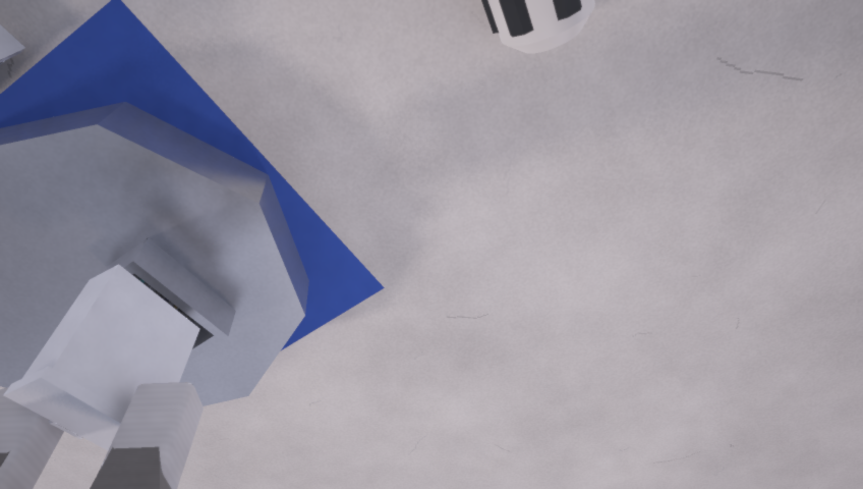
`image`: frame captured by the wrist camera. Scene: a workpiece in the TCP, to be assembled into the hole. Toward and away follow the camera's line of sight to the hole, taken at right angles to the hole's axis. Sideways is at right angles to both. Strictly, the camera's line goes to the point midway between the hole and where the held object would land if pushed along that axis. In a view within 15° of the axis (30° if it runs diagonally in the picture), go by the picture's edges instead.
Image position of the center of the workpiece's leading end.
[148, 304]
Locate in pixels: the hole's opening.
[161, 315]
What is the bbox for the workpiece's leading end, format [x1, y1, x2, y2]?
[90, 263, 200, 340]
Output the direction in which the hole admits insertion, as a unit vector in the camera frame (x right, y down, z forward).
[-0.13, -0.53, 0.84]
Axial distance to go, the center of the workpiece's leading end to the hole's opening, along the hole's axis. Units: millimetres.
4.5 mm
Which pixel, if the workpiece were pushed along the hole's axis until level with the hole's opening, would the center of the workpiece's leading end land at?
[155, 290]
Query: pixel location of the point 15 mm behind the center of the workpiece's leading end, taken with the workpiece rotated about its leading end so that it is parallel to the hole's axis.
[119, 359]
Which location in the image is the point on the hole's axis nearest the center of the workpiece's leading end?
[155, 329]
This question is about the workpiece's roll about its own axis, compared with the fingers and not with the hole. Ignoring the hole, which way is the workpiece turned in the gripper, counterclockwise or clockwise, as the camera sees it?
It's turned counterclockwise in the gripper.
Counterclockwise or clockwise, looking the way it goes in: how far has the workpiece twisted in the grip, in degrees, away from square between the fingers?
counterclockwise, 30 degrees
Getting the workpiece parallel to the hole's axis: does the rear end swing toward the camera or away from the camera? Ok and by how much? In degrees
8° toward
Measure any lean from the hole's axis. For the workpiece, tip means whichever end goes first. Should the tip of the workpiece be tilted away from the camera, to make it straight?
Yes
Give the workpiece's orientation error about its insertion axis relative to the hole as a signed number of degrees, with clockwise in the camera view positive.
4°
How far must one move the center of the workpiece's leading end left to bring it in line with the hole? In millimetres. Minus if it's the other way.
-3.3
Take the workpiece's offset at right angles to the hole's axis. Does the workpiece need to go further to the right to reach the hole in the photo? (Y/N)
Y
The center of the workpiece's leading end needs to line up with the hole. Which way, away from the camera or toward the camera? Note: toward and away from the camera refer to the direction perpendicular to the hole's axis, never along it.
Away
